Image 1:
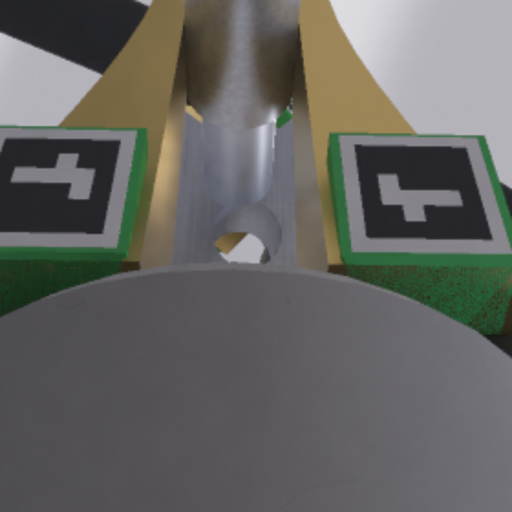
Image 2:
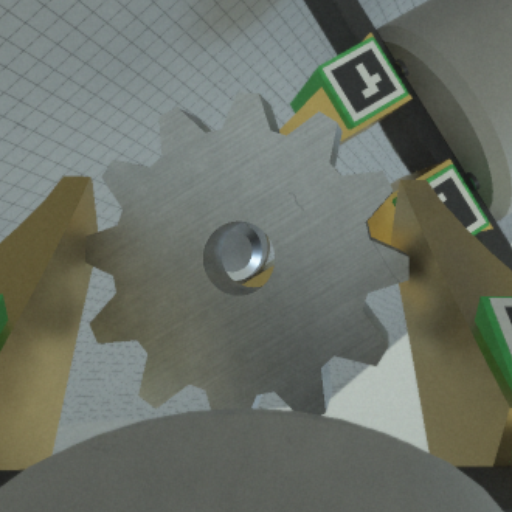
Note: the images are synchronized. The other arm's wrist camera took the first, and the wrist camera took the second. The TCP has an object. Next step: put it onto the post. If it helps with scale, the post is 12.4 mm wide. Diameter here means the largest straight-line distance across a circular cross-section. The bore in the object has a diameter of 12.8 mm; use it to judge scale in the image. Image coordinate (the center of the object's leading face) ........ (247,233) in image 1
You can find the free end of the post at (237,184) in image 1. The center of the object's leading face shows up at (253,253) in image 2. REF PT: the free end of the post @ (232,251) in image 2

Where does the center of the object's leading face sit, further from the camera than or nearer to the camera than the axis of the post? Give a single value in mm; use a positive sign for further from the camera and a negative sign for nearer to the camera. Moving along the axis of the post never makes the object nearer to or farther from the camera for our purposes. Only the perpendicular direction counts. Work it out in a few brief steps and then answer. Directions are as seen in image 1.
Leading end at (247,233), post at (237,184)
Gap along the axis ≈ 9.7 mm
Pushed straight on, it lands at (249,201)
Its miss has a component of 17.4 px nearer to the camera
Scale that way ≈ 4.79 px/mm
Offset = 17.4 / 4.79 = 3.6 mm
=> -3.6
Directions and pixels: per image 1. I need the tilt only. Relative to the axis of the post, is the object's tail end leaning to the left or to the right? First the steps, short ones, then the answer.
Leading end at (247,233)
10 mm back along its center line: (241,254)
If it were straight, that would be at (246,263)
The difference has a component of 4.8 px to the left
At about 5.2 px/mm, that's 4.8 / 5.2 = 0.9 mm
Its tail end leans asin(0.9 / 10) = 5° that way, so its leading end points to the right
=> left
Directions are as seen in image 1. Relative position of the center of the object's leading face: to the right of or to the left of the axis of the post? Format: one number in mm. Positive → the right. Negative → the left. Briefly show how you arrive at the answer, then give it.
Leading end at (247,233), post at (237,184)
Gap along the axis ≈ 9.7 mm
Pushed straight on, it lands at (249,201)
Its miss has a component of 12.7 px to the right
Scale that way ≈ 5.59 px/mm
Offset = 12.7 / 5.59 = 2.3 mm
=> +2.3
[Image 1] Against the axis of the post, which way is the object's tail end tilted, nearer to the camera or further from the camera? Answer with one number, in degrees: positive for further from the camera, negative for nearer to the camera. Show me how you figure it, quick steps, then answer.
Leading end at (247,233)
10 mm back along its center line: (241,254)
If it were straight, that would be at (246,263)
The difference has a component of 7.9 px further from the camera
At about 4.78 px/mm, that's 7.9 / 4.78 = 1.7 mm
Its tail end leans asin(1.7 / 10) = 10° that way, so its leading end points nearer to the camera
=> +10
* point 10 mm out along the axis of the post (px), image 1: (236,216)
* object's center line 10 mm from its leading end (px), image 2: (243,256)
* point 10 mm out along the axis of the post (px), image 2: (231,253)
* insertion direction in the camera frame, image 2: [-0.05, 0.15, 0.99]
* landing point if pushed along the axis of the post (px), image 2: (253,251)
